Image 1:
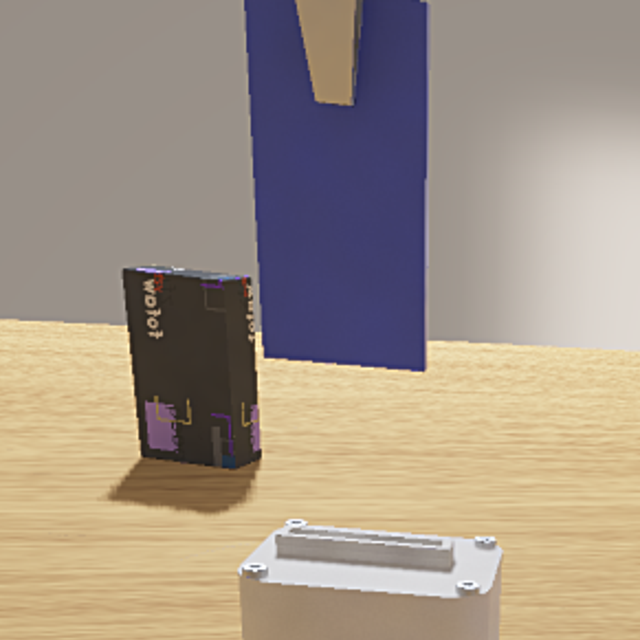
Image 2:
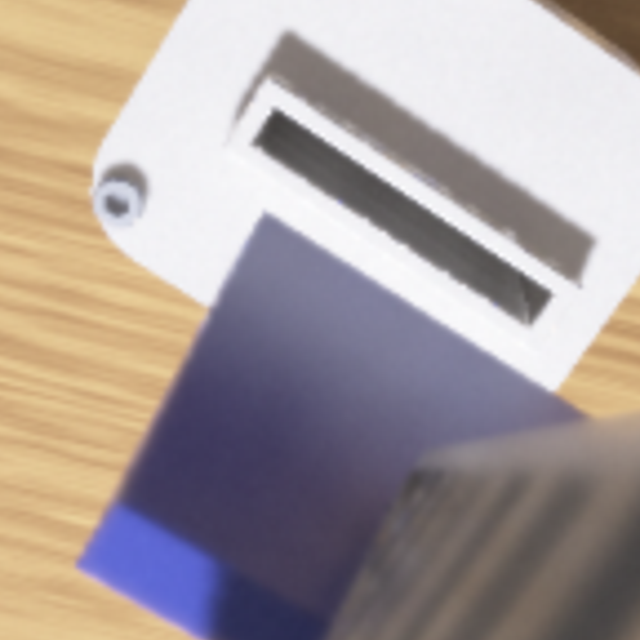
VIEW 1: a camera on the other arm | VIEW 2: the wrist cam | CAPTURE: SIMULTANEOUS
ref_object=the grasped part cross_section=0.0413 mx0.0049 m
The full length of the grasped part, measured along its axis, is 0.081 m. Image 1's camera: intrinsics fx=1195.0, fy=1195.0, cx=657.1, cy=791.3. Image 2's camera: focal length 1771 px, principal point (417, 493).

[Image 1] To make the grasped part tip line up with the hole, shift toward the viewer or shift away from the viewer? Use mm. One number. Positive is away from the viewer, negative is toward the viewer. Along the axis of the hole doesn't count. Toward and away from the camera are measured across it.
-2.3
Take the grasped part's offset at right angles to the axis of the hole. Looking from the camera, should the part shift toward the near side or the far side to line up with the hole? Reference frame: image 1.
Near side
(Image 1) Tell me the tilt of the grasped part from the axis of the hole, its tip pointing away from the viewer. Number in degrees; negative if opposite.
-1
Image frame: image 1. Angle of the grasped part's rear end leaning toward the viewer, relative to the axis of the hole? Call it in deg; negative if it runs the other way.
-1
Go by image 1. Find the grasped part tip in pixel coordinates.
(346, 364)
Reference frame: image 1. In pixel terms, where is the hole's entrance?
(366, 536)
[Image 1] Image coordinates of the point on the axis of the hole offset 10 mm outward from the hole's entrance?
(365, 500)
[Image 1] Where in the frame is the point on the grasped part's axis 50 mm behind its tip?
(341, 146)
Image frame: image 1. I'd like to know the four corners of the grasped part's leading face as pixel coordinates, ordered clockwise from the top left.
(262, 358), (267, 355), (427, 370), (425, 372)
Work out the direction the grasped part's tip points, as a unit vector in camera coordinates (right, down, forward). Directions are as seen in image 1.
[-0.09, 0.89, 0.44]
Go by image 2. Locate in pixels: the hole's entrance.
(404, 219)
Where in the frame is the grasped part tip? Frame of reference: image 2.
(427, 340)
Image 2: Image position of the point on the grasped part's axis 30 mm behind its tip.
(421, 434)
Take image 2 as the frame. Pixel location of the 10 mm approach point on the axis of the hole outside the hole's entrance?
(403, 235)
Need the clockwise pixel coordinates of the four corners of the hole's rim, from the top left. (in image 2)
(274, 106), (555, 293), (530, 328), (250, 143)
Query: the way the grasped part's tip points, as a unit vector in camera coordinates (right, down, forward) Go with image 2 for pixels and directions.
[0.02, -0.35, 0.94]
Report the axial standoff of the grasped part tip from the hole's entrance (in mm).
45.0 mm
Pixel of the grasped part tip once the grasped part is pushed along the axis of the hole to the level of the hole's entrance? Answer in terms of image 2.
(429, 249)
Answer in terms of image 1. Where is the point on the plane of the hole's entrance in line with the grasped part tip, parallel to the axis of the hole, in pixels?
(350, 534)
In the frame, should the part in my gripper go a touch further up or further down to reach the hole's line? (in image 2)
up
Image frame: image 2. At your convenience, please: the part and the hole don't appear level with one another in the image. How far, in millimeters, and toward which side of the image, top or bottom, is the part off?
Toward the bottom, 3.7 mm
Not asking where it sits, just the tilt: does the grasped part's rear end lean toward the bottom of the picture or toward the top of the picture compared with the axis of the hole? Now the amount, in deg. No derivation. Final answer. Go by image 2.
down, 1°
